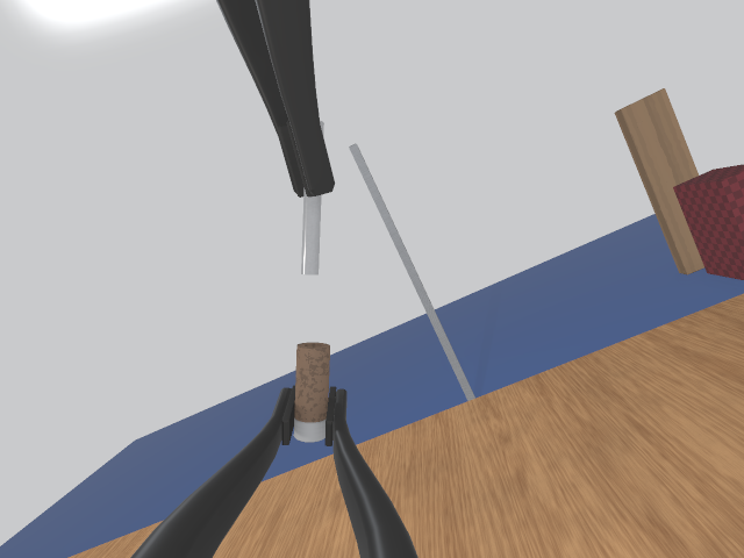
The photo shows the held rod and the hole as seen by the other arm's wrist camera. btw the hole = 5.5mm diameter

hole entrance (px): (313, 345)
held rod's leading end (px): (309, 274)
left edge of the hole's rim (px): (304, 345)
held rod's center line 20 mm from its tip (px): (312, 206)
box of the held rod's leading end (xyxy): [301, 274, 318, 275]
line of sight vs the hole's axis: 79.0°
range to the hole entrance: 12.4 cm
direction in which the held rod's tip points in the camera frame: [-0.04, 1.00, 0.03]
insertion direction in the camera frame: [-0.04, 1.00, 0.03]
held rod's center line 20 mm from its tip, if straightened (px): (312, 206)
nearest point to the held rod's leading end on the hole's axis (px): (316, 274)
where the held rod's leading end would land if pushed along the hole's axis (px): (307, 346)
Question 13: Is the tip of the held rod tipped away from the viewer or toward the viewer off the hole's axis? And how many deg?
away, 0.2°
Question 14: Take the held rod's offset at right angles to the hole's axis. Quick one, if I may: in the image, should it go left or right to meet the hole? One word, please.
right
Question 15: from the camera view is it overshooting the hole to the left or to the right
to the left
